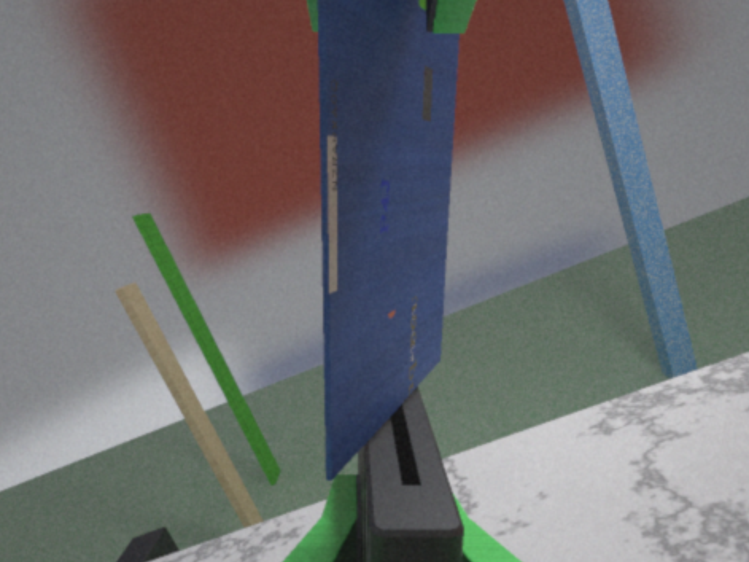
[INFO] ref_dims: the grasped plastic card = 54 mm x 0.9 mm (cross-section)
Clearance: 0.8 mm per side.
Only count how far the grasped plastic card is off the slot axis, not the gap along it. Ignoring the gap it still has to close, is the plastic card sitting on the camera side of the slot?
Yes
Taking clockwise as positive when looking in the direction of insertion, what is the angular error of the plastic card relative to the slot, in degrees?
24°
